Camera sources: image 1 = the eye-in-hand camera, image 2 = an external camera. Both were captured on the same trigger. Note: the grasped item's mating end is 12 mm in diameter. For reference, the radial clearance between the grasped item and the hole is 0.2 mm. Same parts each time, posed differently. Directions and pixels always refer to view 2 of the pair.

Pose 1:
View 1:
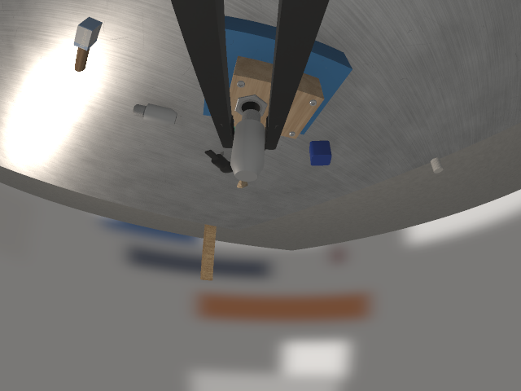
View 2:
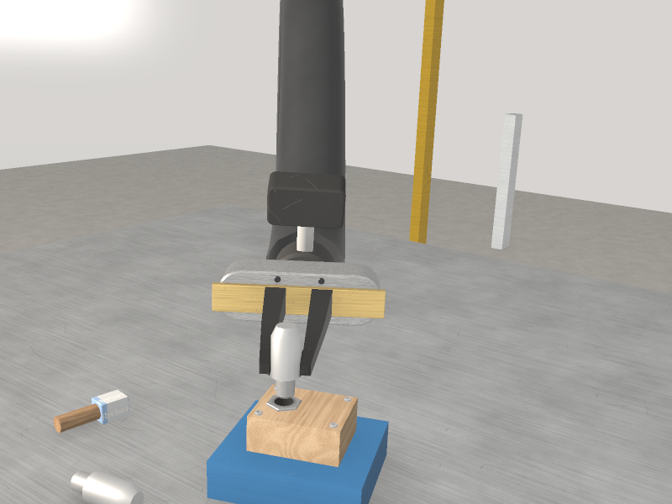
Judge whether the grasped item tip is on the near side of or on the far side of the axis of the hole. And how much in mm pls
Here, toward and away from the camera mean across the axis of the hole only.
1.3 mm to the near side
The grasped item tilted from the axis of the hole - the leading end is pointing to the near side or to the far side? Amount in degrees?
2° to the near side
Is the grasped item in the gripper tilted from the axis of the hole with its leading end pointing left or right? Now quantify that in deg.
1° right
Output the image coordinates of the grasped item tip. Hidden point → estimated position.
(285, 396)
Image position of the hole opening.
(284, 401)
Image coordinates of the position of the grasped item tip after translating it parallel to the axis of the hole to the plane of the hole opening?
(285, 402)

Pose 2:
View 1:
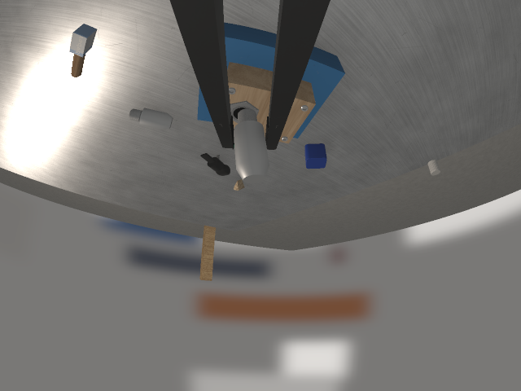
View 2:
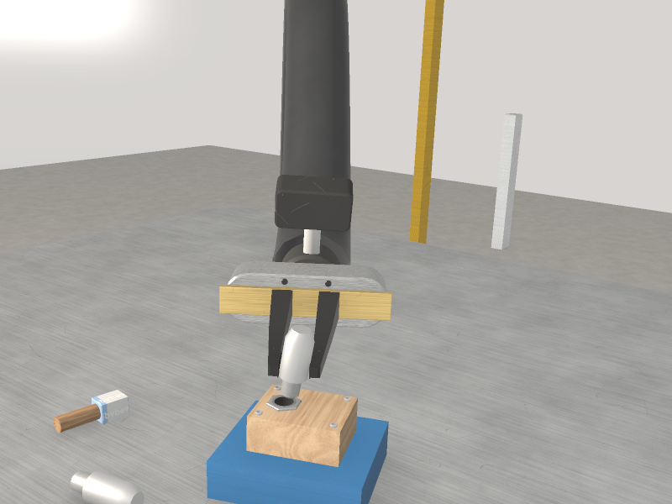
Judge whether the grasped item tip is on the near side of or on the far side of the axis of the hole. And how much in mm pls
3.6 mm to the far side
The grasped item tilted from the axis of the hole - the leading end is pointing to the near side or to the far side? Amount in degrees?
4° to the far side
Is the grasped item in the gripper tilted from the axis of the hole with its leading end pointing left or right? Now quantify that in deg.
8° left
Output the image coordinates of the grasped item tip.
(289, 395)
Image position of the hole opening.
(284, 401)
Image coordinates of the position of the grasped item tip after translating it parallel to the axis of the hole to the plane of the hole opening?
(289, 398)
